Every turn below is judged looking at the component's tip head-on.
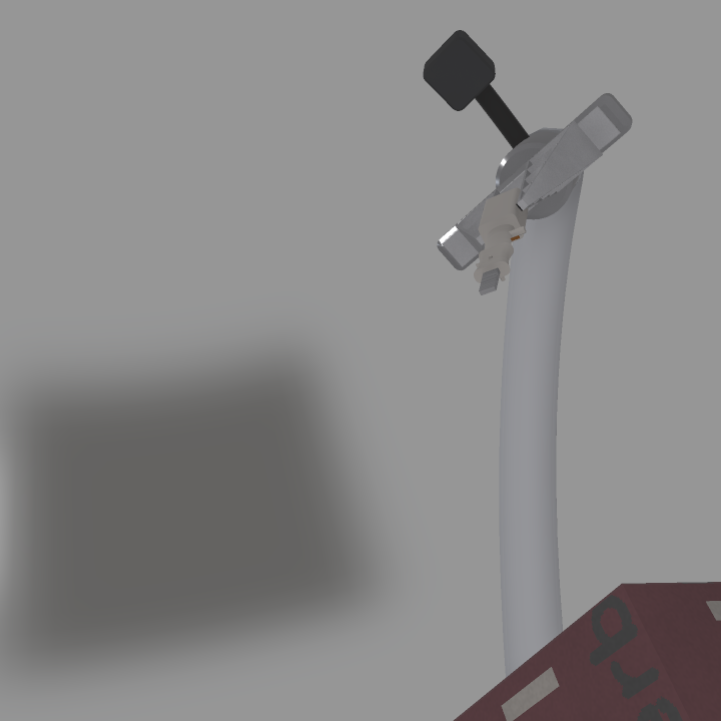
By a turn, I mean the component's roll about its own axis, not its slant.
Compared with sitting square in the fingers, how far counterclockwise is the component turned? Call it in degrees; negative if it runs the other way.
-18
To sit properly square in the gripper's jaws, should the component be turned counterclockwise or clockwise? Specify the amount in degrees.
Counterclockwise, 18°
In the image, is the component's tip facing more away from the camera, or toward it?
Toward
